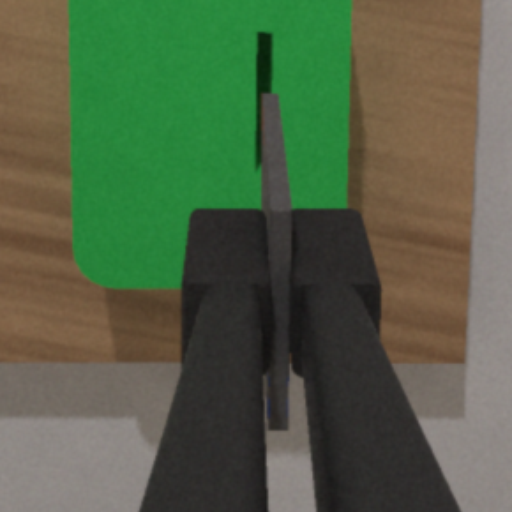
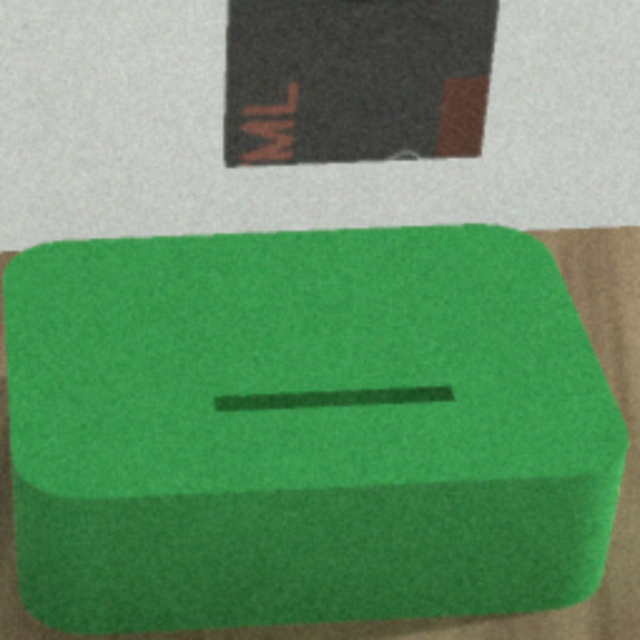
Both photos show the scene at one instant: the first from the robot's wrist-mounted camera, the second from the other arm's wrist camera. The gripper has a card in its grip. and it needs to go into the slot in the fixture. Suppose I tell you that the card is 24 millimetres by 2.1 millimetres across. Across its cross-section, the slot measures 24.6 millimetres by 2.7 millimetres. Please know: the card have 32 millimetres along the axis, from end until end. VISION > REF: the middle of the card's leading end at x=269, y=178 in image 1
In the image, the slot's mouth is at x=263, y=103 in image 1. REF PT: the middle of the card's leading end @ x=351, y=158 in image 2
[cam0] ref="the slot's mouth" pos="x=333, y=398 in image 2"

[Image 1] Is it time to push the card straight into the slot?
Yes. It's lined up and straight, so push it straight in.
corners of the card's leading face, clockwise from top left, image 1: x=262, y=93, x=278, y=93, x=275, y=261, x=260, y=261
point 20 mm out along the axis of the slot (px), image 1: x=267, y=153
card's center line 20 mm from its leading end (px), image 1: x=275, y=257
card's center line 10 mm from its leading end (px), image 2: x=359, y=60
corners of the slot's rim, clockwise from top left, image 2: x=212, y=396, x=450, y=385, x=455, y=401, x=215, y=412
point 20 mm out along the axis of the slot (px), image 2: x=347, y=230
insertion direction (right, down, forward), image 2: [0.00, 0.77, 0.64]
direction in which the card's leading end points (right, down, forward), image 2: [0.00, 0.76, 0.64]
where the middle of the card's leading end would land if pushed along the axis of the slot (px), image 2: x=333, y=398
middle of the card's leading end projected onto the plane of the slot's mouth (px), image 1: x=264, y=104
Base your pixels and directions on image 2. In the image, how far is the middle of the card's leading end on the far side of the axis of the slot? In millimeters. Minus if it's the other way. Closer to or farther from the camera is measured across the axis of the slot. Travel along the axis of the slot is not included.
0.0
